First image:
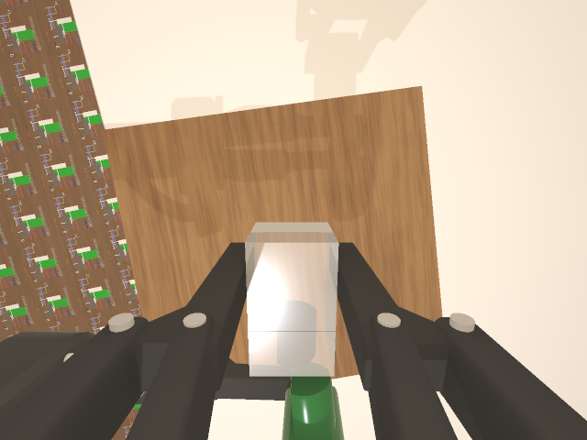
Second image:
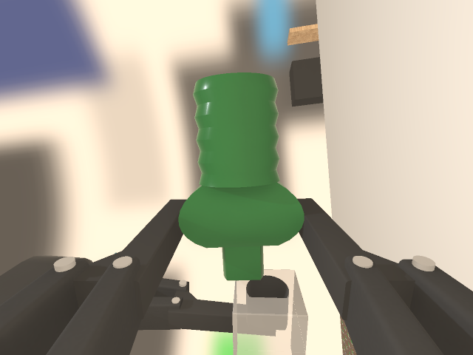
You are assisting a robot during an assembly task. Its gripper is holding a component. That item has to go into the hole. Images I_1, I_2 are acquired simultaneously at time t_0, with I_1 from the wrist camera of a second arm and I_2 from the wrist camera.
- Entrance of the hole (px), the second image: [267, 288]
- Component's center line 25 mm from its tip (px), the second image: [241, 222]
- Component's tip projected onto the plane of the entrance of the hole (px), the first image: [305, 369]
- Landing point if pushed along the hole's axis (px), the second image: [243, 280]
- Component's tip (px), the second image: [243, 274]
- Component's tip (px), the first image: [305, 377]
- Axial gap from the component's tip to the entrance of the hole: 3.6 mm
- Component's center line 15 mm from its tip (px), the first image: [309, 413]

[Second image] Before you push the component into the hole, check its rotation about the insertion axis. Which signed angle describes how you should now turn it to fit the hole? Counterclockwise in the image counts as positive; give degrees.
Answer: -2°

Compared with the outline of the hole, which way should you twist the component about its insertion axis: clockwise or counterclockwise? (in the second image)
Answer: Twist it clockwise.

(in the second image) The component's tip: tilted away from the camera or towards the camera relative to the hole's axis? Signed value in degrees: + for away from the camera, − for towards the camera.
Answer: -6

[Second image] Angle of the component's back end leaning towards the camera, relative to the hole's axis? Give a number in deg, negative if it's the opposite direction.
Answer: -6

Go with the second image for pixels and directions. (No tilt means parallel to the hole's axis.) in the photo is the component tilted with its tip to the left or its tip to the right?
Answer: right

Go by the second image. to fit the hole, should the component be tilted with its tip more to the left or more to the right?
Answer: left
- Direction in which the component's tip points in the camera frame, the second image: [0.05, 0.99, 0.14]

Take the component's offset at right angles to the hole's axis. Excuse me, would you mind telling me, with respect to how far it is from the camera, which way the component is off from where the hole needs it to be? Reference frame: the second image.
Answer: Too far from the camera

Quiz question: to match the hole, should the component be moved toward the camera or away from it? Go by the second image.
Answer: Toward it
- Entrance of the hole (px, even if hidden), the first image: [291, 350]
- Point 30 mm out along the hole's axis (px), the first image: [291, 413]
